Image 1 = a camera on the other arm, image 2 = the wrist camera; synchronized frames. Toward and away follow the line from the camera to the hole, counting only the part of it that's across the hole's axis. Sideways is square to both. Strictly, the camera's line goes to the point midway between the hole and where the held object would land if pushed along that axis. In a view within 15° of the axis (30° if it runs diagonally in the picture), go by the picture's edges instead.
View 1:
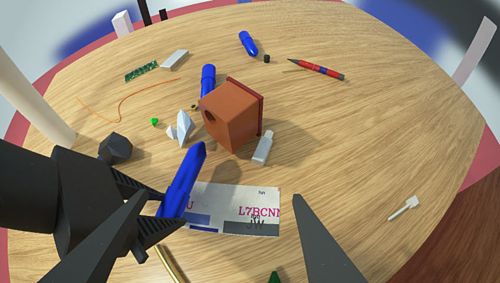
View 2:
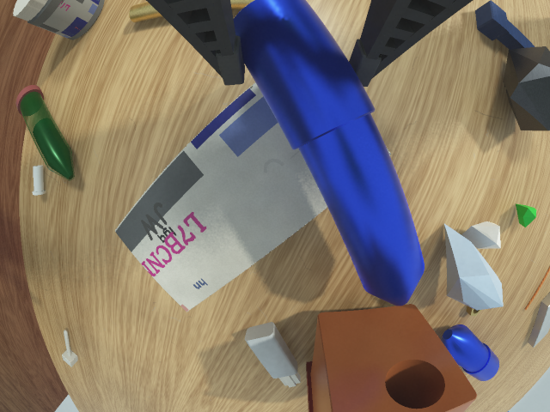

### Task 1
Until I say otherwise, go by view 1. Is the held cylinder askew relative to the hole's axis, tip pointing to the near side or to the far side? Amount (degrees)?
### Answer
Far side, 17.1 deg
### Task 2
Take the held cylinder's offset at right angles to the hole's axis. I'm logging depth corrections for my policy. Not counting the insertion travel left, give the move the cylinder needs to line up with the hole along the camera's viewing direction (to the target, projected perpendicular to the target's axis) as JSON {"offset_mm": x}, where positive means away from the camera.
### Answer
{"offset_mm": -20.7}
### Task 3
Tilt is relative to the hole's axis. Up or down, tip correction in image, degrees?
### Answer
Down 21.1°
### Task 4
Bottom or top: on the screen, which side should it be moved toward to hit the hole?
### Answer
top
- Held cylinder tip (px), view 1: (202, 142)
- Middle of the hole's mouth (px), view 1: (210, 118)
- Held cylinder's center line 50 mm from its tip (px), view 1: (187, 174)
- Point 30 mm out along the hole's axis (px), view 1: (192, 132)
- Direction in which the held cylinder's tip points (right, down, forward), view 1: [0.29, -0.80, 0.53]
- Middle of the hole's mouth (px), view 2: (415, 382)
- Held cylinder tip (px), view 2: (401, 299)
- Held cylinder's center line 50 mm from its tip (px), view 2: (364, 194)
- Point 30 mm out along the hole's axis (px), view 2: (443, 328)
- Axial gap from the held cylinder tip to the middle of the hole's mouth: 23.9 mm
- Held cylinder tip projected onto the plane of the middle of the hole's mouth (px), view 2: (388, 339)
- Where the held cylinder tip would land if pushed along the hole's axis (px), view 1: (215, 132)
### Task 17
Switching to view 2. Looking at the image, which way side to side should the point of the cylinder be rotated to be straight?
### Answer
Left
